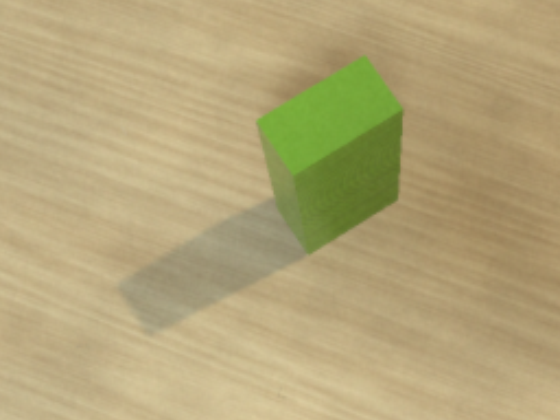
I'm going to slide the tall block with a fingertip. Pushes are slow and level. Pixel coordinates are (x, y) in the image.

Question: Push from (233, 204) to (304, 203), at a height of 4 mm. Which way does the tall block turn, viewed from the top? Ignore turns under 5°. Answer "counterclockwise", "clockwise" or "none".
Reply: none
